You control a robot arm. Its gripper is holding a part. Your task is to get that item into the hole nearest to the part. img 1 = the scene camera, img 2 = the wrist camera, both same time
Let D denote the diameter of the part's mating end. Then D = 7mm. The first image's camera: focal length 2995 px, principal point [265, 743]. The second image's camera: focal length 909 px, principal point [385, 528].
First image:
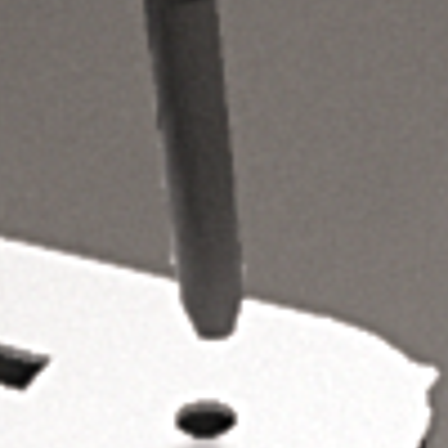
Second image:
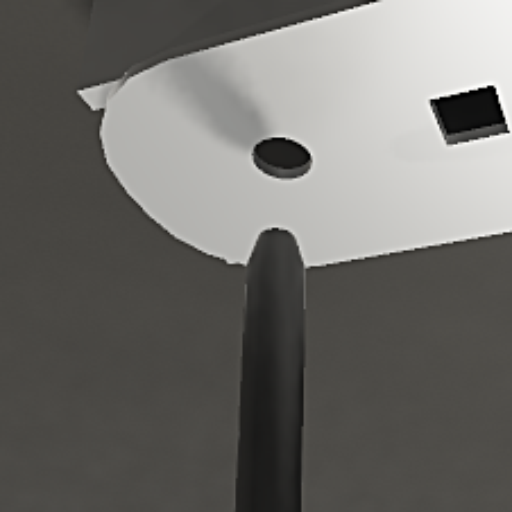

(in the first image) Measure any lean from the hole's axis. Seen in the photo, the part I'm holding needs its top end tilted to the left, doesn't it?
No
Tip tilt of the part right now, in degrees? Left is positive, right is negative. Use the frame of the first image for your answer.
-3.9°
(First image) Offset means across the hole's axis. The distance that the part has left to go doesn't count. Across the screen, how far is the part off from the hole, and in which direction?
1.2 mm to the right
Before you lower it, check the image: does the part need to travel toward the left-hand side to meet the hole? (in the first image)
Yes
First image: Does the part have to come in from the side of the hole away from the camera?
Yes
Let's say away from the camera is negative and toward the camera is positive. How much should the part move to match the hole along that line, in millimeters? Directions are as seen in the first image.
+1.2 mm
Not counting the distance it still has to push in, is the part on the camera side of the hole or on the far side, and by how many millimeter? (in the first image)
On the far side, 1.2 mm.
